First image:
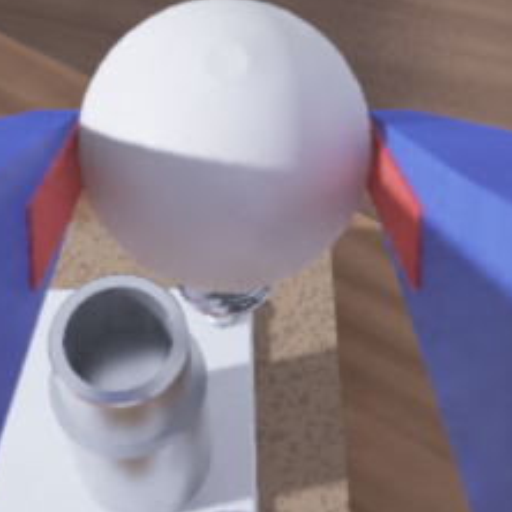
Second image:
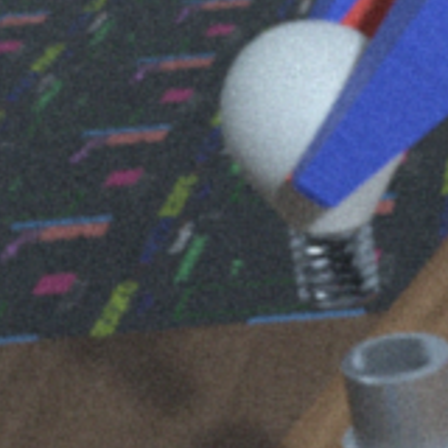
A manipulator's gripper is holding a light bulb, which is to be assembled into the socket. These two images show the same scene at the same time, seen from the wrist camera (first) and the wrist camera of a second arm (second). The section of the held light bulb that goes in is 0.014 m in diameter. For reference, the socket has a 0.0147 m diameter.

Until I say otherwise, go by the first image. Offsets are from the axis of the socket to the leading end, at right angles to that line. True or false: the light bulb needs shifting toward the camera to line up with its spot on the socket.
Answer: True

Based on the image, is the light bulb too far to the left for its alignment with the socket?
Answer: No

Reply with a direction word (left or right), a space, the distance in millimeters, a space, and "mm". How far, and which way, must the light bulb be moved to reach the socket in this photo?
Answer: left 15 mm

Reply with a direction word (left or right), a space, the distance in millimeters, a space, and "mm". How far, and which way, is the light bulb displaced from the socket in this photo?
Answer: right 15 mm

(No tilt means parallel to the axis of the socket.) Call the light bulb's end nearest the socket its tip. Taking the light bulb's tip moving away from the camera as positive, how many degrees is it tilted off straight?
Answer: 2°

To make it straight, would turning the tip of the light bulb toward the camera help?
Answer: Yes

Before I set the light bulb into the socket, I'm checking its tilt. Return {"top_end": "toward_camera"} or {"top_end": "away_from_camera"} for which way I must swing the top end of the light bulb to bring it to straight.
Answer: {"top_end": "away_from_camera"}
